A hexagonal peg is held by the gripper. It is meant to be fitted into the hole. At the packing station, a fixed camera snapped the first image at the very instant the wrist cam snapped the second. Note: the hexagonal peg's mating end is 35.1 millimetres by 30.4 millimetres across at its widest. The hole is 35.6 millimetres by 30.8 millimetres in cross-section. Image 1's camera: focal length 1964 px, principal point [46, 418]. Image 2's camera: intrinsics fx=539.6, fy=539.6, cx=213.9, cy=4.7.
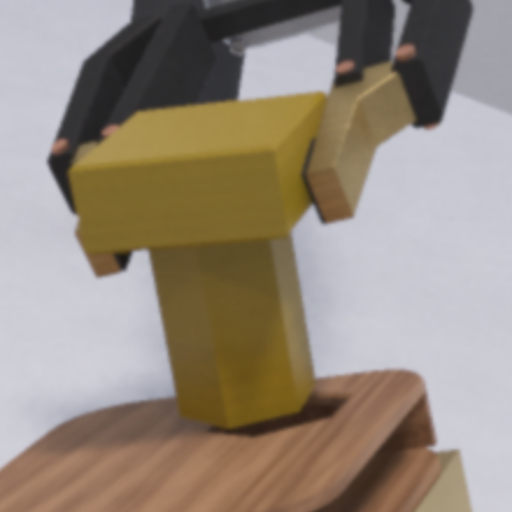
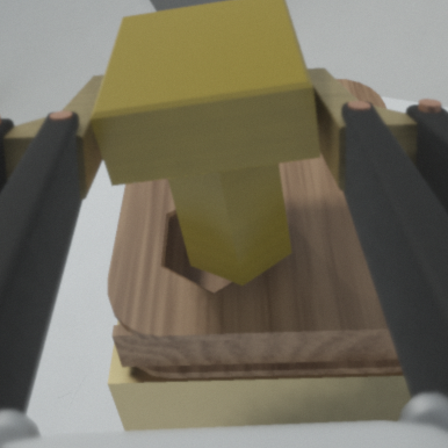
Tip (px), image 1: [248, 400]
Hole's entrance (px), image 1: [279, 413]
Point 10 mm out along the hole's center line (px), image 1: [270, 374]
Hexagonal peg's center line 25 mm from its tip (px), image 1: [231, 305]
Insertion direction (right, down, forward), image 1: [0.24, 0.94, 0.22]
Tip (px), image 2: [239, 235]
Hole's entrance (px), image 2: [214, 237]
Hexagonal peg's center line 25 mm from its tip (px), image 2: [227, 174]
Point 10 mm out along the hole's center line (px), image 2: [211, 216]
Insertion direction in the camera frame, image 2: [0.08, 0.85, 0.52]
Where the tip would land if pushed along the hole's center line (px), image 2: [240, 242]
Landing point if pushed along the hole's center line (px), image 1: [251, 414]
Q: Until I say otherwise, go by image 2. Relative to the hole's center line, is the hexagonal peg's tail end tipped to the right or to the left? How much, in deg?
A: 5° left
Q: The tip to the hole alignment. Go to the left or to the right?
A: Left
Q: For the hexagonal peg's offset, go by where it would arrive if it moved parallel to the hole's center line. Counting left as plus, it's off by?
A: -8.0 mm
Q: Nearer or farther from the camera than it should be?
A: nearer
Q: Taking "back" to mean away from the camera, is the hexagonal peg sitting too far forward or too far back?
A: too far forward
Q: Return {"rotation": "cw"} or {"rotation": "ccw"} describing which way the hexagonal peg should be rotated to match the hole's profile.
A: {"rotation": "cw"}
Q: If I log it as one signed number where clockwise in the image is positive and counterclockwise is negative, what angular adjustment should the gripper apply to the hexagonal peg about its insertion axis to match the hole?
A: 2°
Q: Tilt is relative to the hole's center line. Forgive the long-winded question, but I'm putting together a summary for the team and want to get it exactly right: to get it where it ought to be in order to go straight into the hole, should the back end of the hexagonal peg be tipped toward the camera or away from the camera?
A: Toward
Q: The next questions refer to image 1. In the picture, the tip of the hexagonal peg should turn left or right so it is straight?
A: right
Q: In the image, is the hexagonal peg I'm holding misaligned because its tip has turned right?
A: No
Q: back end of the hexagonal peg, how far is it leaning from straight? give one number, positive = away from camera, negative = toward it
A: -7°
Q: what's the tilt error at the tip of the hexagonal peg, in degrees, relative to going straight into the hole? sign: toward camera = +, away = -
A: -7°
